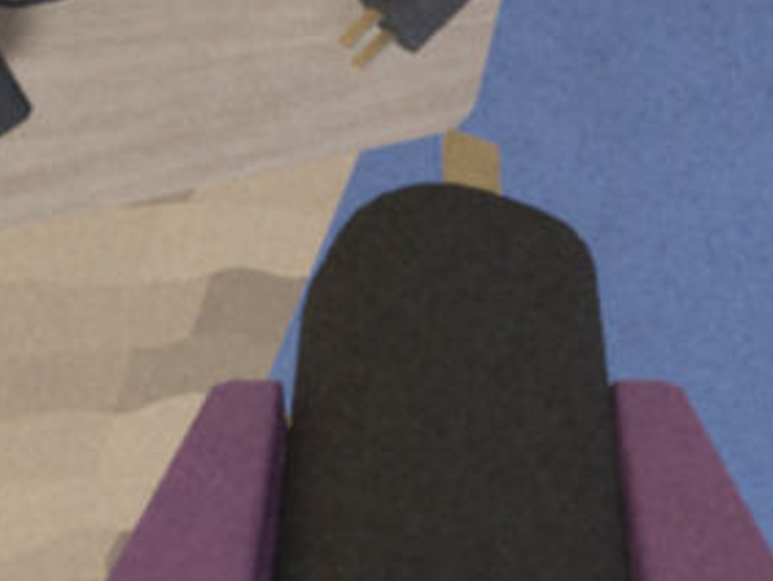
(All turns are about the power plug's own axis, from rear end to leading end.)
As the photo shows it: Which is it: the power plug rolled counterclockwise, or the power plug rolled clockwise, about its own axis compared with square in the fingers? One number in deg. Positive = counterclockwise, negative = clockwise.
-25
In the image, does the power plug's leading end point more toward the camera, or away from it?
Away
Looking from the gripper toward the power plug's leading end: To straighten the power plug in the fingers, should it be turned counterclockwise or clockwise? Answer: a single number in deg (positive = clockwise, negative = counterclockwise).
-25
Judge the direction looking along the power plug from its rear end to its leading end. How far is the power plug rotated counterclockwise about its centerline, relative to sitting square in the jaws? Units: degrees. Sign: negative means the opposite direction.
-25
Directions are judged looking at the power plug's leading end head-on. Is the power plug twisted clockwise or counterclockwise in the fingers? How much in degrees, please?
25° counterclockwise
